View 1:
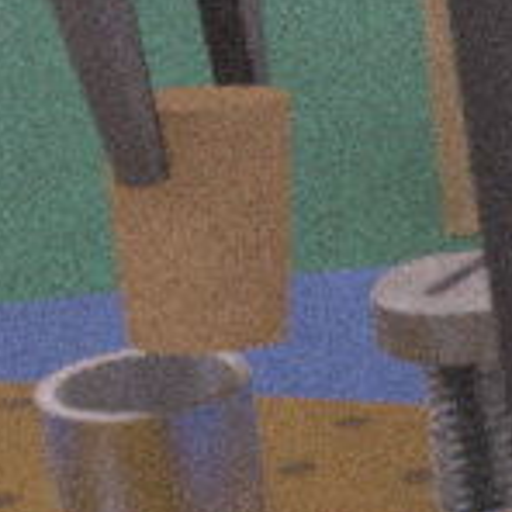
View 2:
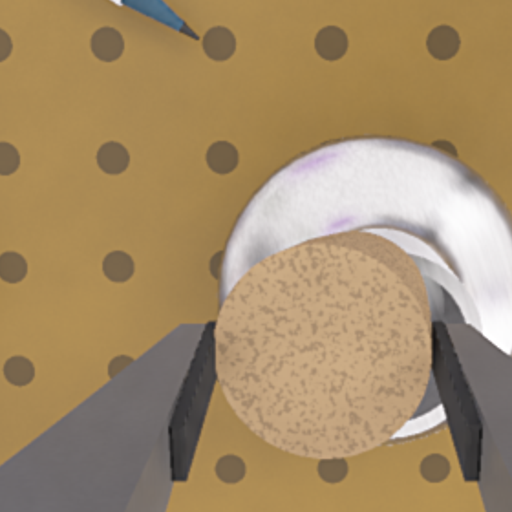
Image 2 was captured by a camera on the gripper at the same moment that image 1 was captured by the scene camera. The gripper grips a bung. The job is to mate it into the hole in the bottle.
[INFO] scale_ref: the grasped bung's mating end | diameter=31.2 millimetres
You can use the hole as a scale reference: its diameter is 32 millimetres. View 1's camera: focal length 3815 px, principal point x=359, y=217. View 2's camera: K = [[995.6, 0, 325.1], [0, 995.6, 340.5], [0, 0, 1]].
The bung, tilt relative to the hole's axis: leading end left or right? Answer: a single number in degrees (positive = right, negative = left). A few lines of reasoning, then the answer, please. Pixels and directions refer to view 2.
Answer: Leading end at x=354, y=303
30 mm back along its center line: x=332, y=336
If it were straight, that would be at x=359, y=336
The difference has a component of 27.1 px left
At about 6.18 px/mm, that's 27.1 / 6.18 = 4.4 mm
Its back end leans asin(4.4 / 30) = 8° that way, so its leading end points right
Answer: +8
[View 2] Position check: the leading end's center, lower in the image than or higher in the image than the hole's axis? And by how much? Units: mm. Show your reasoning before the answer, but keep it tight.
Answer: Leading end at x=354, y=303, hole at x=388, y=346
Gap along the axis ≈ 6.0 mm
Pushed straight in, it lands at x=353, y=298
Its miss has a component of 48.3 px toward the top of the picture
Scale that way ≈ 4.95 px/mm
Offset = 48.3 / 4.95 = 9.8 mm
Answer: 9.8 mm higher
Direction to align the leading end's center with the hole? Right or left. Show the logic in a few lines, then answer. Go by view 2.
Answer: Leading end at x=354, y=303, hole at x=388, y=346
Gap along the axis ≈ 6.0 mm
Pushed straight in, it lands at x=353, y=298
Its miss has a component of 35.8 px left
Scale that way ≈ 5.05 px/mm
Offset = 35.8 / 5.05 = 7.1 mm
Answer: right
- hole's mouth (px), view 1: x=143, y=382
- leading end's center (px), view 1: x=207, y=339
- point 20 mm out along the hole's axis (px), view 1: x=130, y=273
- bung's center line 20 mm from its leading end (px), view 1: x=202, y=226
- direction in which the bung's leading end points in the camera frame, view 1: [0.04, 0.99, 0.15]
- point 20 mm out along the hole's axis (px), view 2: x=395, y=371
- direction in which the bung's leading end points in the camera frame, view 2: [0.15, -0.21, 0.97]
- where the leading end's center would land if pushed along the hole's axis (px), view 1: x=211, y=371
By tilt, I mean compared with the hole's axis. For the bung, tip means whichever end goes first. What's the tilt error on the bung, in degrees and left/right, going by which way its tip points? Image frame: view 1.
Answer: 4° left
